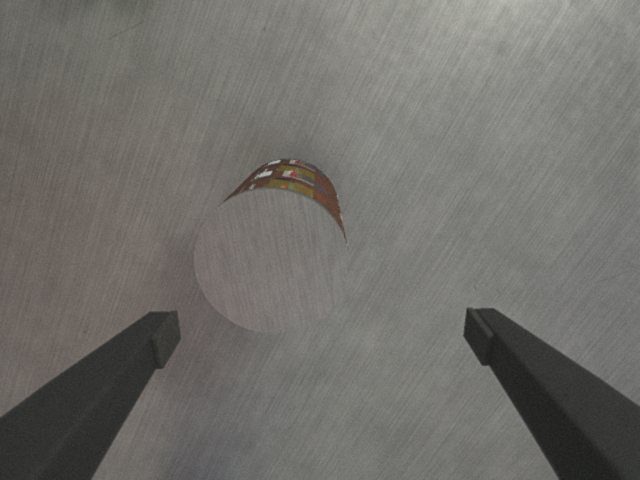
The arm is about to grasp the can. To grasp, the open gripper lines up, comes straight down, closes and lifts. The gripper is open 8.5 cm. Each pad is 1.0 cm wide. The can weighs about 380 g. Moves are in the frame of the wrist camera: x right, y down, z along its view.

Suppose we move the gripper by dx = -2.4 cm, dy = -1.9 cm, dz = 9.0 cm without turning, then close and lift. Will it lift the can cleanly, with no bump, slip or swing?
Yes.

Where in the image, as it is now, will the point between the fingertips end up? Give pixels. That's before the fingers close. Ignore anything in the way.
(276, 250)

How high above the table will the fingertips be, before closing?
8.8 cm

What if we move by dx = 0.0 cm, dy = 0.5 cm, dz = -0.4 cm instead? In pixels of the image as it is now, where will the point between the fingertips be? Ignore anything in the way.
(321, 342)

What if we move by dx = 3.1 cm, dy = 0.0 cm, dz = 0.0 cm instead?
(424, 322)
